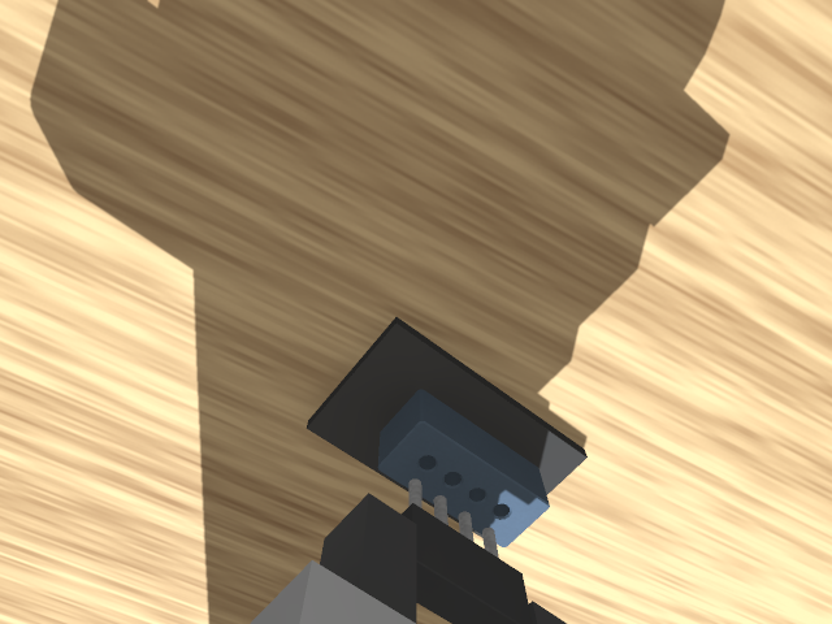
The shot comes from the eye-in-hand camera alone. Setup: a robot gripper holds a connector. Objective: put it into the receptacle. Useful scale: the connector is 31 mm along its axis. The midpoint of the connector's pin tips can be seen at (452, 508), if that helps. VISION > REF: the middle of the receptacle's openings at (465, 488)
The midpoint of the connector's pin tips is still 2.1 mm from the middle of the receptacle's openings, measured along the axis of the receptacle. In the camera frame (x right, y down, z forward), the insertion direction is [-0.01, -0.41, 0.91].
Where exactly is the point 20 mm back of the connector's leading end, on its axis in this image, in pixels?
(457, 570)
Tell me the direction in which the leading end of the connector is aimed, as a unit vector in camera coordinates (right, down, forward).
[-0.01, -0.41, 0.91]
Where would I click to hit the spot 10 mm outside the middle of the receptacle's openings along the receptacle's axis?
(468, 516)
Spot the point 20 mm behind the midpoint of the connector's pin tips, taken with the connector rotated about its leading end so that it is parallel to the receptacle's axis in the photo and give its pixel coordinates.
(457, 570)
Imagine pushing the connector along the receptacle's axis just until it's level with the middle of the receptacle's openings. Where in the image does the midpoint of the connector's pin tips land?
(451, 503)
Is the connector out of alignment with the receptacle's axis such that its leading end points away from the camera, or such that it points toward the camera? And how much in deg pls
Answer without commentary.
0 degrees
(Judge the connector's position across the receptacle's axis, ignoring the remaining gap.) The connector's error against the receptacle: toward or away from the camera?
Away
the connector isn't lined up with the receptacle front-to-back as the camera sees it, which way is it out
back, away from the camera
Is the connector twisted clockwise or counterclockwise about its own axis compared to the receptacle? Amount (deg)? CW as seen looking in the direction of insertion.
1 degree clockwise
